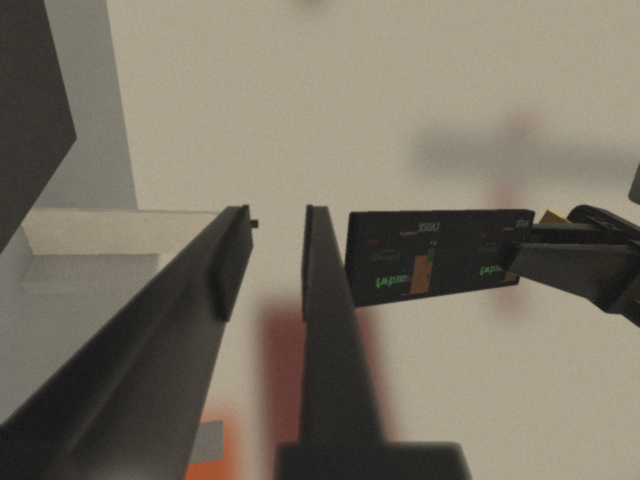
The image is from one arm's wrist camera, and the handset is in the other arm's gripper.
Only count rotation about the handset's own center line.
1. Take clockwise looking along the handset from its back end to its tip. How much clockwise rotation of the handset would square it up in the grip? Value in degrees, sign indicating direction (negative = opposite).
-15
